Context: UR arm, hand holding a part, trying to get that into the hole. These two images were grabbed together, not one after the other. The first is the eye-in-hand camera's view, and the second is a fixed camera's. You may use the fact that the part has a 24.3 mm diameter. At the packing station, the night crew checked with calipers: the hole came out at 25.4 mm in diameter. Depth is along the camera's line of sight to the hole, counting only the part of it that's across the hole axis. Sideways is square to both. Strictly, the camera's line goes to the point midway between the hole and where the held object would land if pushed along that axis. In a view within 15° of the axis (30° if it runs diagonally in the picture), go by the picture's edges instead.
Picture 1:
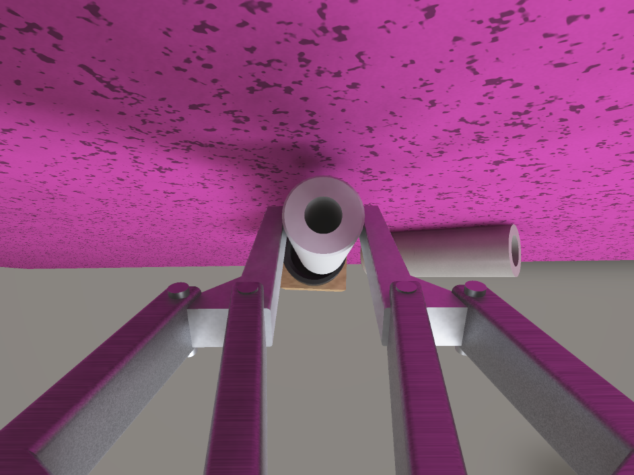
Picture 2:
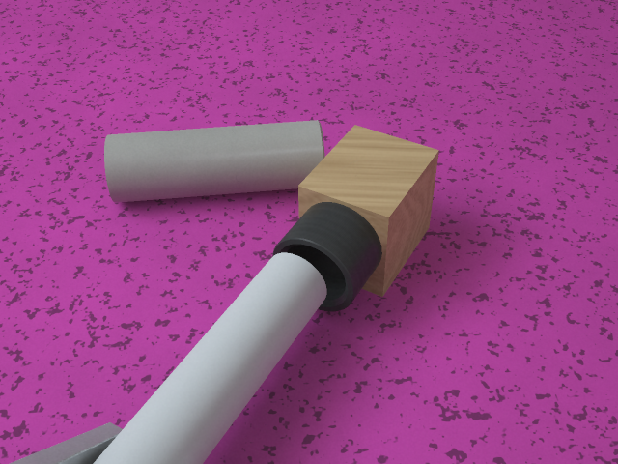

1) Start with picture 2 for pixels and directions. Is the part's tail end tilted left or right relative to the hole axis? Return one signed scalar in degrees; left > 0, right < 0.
-0.2
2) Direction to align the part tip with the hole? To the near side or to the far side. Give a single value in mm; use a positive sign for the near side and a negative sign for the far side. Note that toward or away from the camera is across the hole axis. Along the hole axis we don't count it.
2
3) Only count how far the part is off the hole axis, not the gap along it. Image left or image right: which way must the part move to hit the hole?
Image right
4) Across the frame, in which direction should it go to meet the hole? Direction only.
right
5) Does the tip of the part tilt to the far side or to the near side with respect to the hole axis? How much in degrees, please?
0.8 degrees to the far side
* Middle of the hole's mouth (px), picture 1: (314, 252)
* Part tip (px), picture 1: (322, 250)
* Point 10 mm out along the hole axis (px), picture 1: (314, 249)
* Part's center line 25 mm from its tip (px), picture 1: (322, 245)
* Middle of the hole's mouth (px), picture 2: (312, 276)
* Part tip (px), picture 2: (297, 279)
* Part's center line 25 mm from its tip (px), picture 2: (260, 326)
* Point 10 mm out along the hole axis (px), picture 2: (297, 294)
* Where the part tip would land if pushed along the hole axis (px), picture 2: (302, 273)
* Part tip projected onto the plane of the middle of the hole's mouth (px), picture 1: (321, 251)
